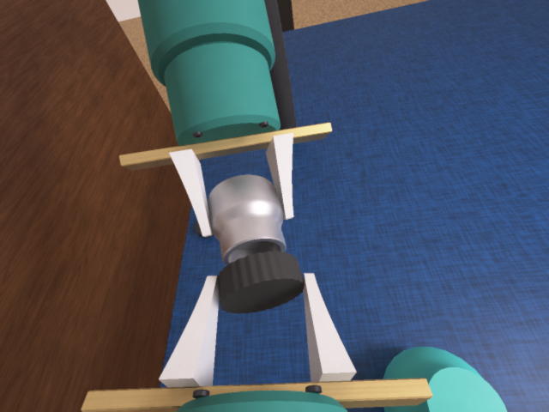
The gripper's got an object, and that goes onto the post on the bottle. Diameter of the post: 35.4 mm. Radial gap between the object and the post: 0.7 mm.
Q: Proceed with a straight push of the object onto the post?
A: Yes. It's lined up and straight, so slide it straight on.
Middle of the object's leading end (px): (258, 272)
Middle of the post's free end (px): (255, 255)
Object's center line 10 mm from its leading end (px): (262, 290)
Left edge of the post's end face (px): (224, 263)
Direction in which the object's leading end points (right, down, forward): [-0.23, -0.77, 0.59]
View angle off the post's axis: 63.1 degrees
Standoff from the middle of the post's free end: 9.8 mm
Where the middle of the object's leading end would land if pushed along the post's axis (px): (254, 255)
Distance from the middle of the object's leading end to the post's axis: 0.5 mm
